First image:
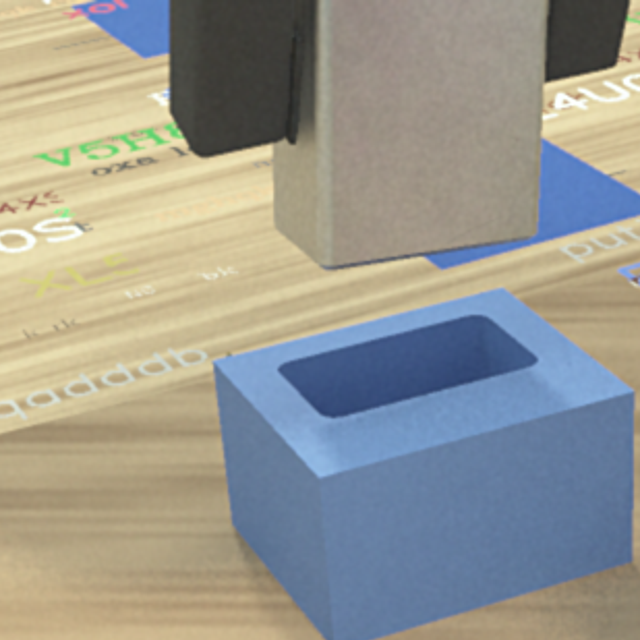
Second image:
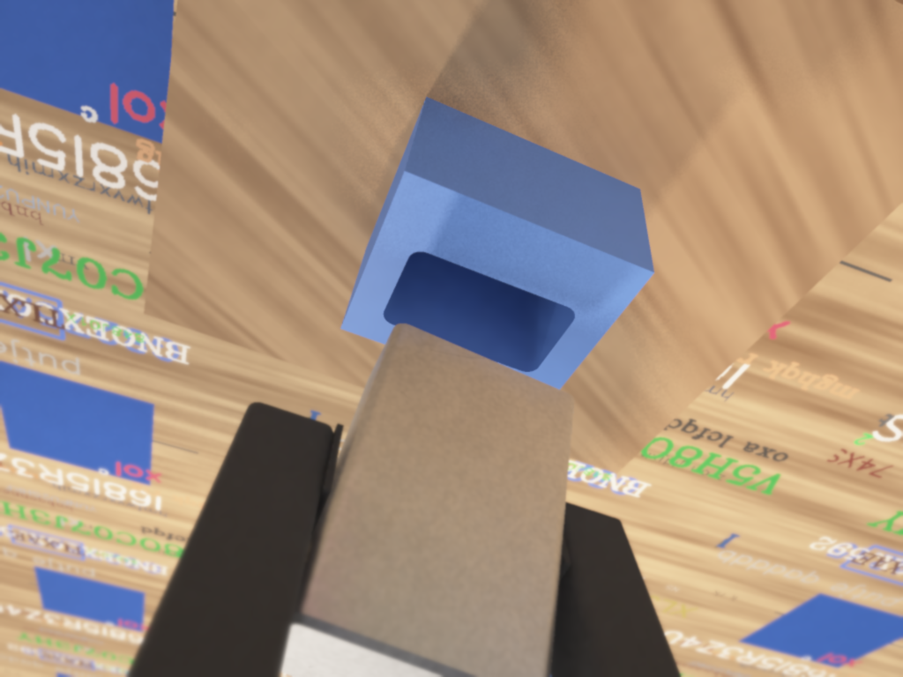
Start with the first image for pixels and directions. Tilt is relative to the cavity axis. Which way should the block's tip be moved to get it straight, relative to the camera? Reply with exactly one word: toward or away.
away
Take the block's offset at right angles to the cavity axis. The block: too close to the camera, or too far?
Too close
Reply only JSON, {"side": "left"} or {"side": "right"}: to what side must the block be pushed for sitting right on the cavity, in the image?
{"side": "left"}
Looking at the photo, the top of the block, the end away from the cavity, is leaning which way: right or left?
right
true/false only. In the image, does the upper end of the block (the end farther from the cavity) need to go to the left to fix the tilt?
true
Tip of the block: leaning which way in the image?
Left
